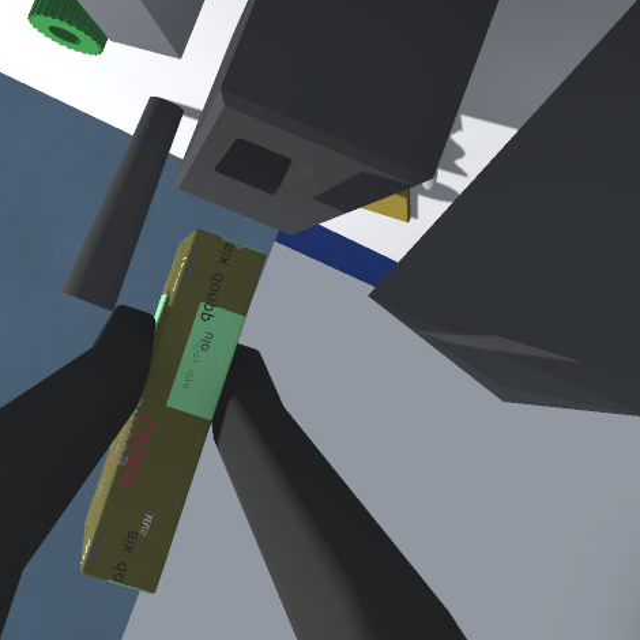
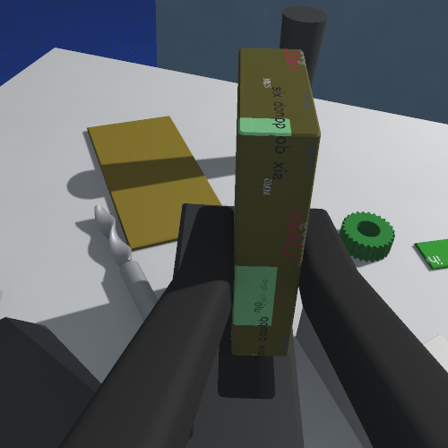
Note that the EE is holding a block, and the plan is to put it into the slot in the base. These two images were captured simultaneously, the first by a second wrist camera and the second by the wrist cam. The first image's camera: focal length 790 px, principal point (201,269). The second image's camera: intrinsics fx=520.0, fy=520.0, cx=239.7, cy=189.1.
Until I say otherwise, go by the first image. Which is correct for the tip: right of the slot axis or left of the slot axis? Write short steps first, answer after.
Tip at (219,247), slot at (258,169)
Gap along the axis ≈ 19.5 mm
Pushed straight in, it lands at (250,166)
Its miss has a component of 8.8 px left
Scale that way ≈ 4.5 px/mm
Offset = 8.8 / 4.5 = 2.0 mm
=> Left
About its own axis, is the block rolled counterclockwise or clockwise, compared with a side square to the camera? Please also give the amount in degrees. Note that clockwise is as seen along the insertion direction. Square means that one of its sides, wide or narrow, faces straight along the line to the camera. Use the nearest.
Clockwise, 6 degrees
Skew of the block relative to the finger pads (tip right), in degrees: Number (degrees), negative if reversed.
0
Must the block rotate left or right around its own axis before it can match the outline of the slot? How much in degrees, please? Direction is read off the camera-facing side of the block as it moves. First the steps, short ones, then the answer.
Across its tip, its midline runs from (188,236) to (249,258)
Matched to the slot, that would run from (188,236) to (249,258)
So it's rolled about 0°
=> 0 degrees
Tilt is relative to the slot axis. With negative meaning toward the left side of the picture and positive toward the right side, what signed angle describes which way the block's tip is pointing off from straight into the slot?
-3°
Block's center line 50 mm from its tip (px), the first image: (145,466)
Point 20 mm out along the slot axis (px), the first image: (226,253)
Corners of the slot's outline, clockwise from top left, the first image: (238,136), (315,169), (275,196), (213,170)
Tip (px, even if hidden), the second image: (258,300)
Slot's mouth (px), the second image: (245,340)
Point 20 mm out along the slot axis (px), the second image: (251,298)
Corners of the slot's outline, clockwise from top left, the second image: (220,290), (269,293), (275,399), (217,397)
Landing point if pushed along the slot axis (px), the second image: (252,340)
